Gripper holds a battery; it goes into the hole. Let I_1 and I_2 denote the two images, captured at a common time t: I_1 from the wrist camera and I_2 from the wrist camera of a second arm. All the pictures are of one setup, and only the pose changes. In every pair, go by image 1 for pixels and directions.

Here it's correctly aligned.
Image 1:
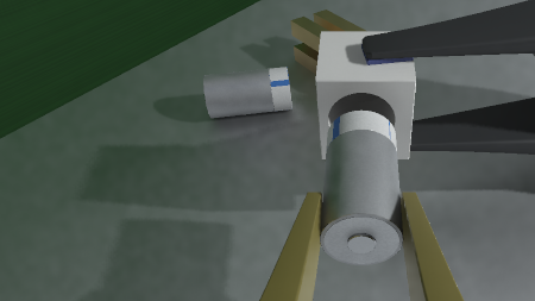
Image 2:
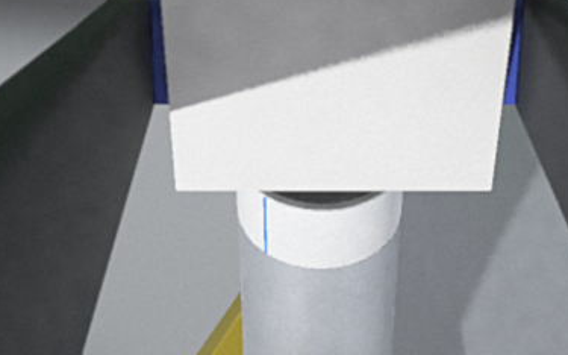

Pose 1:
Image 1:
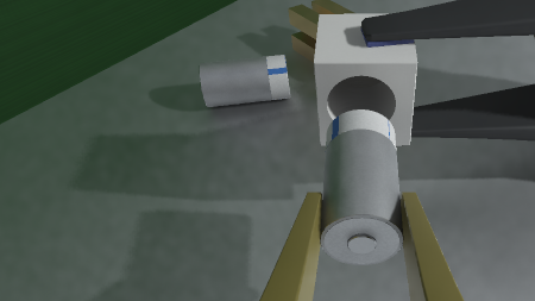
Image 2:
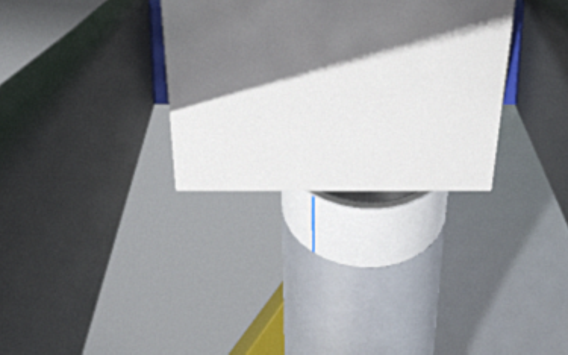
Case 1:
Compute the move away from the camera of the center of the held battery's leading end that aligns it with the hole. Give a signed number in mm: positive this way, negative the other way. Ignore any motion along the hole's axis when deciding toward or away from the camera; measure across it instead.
-6.9
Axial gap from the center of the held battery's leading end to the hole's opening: 10.1 mm

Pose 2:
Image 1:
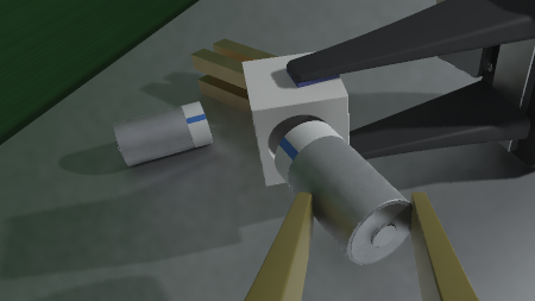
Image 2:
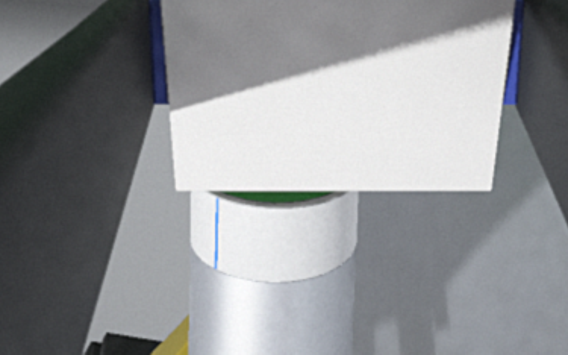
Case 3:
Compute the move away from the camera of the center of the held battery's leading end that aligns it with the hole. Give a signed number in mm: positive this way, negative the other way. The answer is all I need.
6.8
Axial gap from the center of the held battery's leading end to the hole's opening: 14.2 mm

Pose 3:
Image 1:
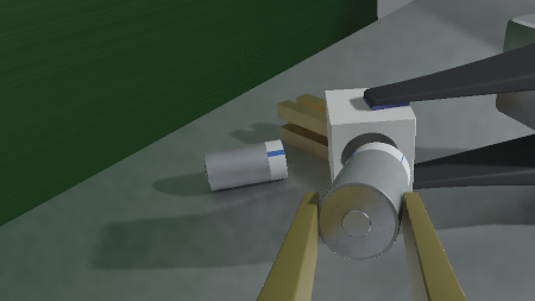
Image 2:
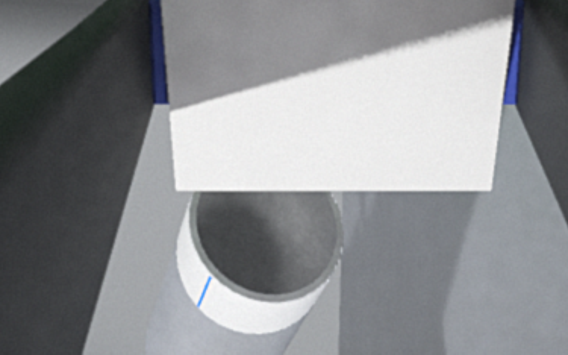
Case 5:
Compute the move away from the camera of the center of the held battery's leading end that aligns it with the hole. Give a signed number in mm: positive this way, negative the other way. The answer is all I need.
8.2
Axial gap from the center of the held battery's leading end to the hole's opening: 25.8 mm
